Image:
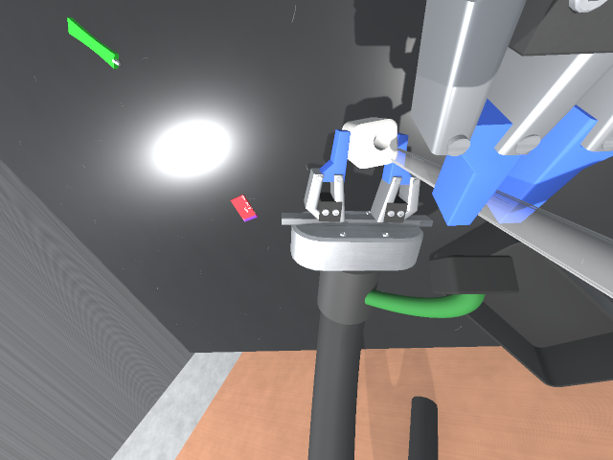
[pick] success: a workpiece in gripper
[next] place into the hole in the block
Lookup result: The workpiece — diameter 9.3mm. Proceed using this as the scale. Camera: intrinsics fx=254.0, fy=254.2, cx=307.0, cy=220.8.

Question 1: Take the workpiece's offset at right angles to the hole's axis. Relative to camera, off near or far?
Far
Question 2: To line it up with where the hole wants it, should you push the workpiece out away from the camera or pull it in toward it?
Pull in
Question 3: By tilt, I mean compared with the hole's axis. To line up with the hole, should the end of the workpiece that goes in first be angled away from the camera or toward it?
toward
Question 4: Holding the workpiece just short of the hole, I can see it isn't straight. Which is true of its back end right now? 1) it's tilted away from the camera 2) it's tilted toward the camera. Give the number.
2
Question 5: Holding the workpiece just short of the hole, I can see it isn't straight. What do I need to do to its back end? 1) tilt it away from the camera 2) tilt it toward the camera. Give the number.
1
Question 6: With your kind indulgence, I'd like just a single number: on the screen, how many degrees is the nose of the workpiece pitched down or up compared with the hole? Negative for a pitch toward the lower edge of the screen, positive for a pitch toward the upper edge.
+2°
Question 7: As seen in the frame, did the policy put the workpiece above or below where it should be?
Below
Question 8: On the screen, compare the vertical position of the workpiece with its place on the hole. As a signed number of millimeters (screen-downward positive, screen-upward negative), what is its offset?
+5.1 mm
